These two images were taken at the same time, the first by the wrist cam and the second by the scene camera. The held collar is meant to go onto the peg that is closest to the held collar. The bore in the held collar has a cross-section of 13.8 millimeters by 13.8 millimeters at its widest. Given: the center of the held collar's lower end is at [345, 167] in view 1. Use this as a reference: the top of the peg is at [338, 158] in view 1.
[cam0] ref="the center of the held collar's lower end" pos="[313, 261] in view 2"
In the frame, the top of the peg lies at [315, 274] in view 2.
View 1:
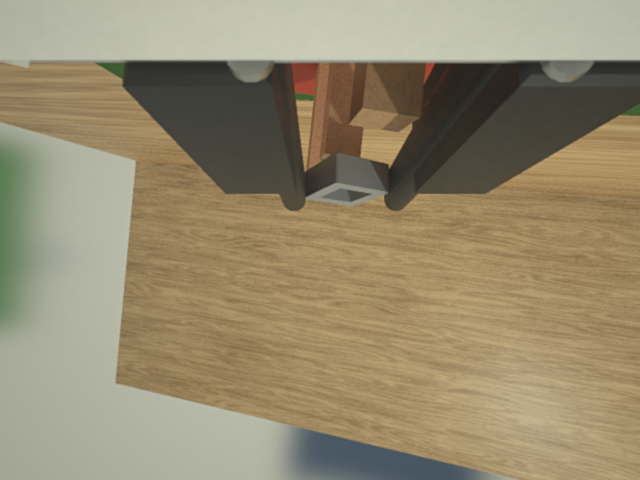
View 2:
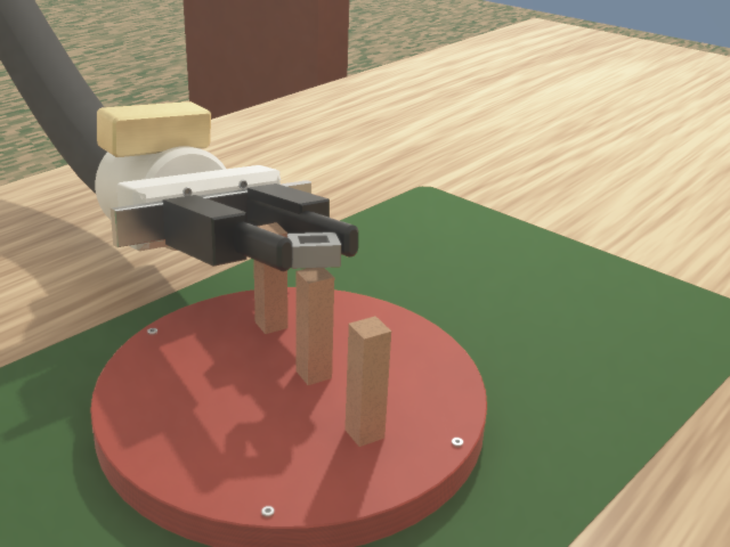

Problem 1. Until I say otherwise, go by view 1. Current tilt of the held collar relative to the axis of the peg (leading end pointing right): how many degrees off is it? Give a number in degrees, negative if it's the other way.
-6
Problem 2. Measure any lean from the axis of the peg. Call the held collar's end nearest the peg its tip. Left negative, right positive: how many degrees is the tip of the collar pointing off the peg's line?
-6°
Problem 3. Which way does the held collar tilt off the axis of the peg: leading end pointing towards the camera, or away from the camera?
Away
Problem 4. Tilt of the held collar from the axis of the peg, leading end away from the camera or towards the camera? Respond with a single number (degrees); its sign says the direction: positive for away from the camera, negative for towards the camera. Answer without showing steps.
10
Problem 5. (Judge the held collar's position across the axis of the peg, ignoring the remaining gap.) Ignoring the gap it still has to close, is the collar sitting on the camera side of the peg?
Yes
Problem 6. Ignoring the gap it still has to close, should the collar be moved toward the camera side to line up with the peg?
No
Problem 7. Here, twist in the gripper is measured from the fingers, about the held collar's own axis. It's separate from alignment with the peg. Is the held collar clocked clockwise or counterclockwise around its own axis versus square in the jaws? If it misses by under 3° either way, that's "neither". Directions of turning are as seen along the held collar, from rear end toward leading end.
Clockwise
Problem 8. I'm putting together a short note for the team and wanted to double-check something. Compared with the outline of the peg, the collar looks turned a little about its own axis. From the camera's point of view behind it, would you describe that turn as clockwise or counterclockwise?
Clockwise
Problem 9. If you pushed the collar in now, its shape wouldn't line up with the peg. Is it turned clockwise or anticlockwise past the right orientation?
It's turned clockwise past it.
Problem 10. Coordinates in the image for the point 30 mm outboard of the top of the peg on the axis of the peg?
[330, 237]
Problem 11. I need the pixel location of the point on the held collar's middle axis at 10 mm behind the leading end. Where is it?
[345, 194]
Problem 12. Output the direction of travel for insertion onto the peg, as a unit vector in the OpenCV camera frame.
[0.11, -0.99, -0.03]
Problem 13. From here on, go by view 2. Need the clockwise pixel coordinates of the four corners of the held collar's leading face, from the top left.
[287, 255], [335, 253], [341, 267], [291, 269]
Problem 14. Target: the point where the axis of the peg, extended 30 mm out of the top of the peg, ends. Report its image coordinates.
[315, 215]
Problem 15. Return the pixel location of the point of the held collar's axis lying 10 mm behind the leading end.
[313, 240]
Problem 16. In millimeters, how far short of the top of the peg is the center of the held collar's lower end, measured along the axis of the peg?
4 mm
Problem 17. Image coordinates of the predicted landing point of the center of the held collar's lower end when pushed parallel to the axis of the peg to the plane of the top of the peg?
[313, 268]
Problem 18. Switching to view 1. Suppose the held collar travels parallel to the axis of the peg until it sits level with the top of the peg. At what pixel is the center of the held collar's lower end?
[346, 157]
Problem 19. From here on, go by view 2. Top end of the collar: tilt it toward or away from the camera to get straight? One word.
toward
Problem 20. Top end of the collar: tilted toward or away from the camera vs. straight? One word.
away
